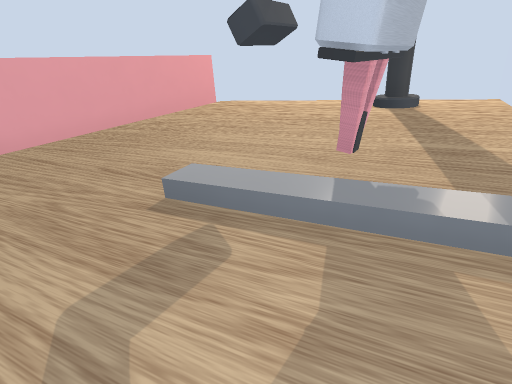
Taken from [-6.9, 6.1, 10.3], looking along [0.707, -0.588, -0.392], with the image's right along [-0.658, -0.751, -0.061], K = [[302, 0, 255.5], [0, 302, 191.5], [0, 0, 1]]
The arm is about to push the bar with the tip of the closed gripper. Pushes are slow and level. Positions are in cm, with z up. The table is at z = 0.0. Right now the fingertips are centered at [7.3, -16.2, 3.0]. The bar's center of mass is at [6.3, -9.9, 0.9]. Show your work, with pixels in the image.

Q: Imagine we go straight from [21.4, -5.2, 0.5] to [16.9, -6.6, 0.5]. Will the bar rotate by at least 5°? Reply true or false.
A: Center of mass: [308, 197]
Path: [161, 174] to [196, 181]
The line of the push goes through the center of mass.
That leaves almost no lever to turn it.
Answer: false
